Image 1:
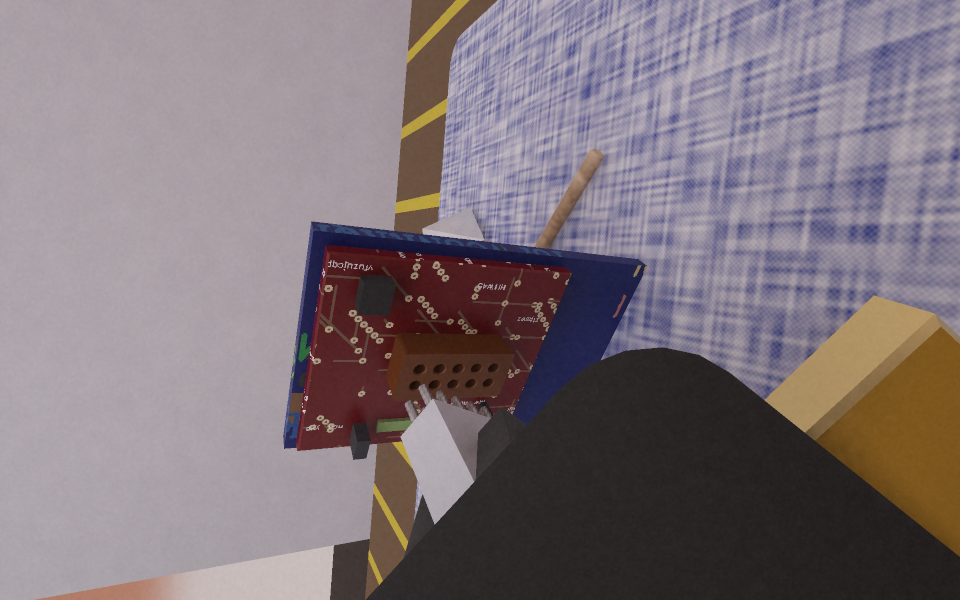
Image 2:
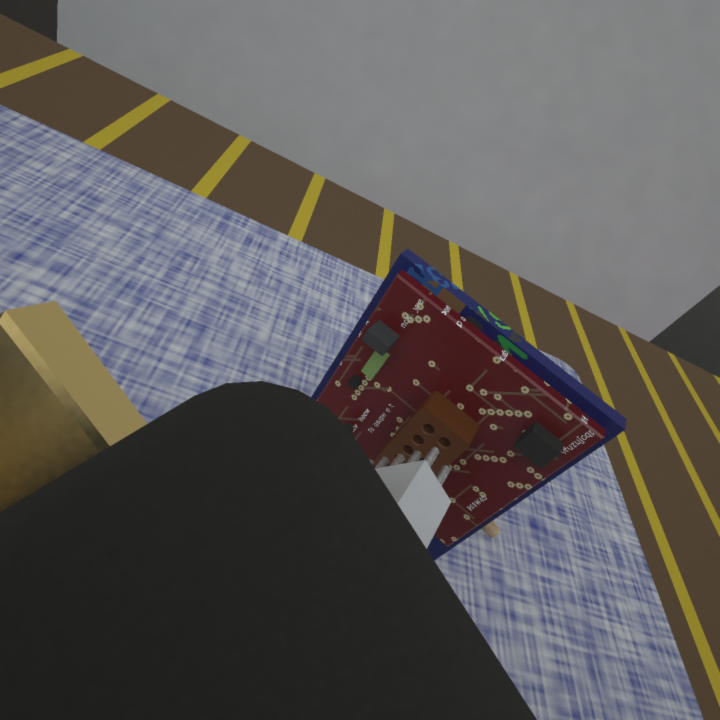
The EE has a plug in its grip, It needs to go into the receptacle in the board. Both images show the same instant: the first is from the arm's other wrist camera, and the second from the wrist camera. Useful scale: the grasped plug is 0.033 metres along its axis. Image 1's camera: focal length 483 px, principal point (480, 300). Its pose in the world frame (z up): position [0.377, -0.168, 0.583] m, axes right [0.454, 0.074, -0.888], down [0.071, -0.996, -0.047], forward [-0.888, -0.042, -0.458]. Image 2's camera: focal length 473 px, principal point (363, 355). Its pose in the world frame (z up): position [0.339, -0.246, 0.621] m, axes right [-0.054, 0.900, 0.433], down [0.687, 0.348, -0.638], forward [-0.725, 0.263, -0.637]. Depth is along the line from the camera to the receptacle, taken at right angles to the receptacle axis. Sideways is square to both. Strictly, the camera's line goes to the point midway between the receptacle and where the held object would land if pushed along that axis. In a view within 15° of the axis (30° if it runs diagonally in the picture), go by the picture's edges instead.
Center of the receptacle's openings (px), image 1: (455, 377)
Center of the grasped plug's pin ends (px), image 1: (448, 406)
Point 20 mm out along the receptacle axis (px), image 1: (485, 436)
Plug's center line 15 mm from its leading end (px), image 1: (473, 456)
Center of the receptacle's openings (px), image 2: (415, 456)
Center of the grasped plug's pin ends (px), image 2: (406, 465)
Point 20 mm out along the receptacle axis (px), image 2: (381, 509)
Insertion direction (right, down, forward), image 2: [0.47, -0.44, 0.76]
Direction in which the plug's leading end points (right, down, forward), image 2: [0.50, -0.47, 0.73]
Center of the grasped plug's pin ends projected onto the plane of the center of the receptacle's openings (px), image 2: (420, 443)
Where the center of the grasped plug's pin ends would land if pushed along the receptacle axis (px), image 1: (436, 381)
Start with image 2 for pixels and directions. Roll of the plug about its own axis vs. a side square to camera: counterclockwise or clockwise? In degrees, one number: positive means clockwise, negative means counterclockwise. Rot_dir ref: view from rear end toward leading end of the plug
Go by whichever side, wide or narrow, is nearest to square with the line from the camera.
33.1
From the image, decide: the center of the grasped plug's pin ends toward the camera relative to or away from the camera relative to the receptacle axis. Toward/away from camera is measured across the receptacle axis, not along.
Toward
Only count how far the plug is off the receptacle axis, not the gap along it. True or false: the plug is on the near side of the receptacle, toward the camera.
True
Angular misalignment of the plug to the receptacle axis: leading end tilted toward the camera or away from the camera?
Toward
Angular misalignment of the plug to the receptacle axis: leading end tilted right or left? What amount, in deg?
Right, 0.5°
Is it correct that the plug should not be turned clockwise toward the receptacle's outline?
Yes
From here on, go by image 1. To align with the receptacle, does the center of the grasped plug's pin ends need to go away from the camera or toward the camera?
Away
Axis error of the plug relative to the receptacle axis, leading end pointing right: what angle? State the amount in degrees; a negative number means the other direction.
-2.5
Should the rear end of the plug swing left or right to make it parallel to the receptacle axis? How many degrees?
Left, 2.5°
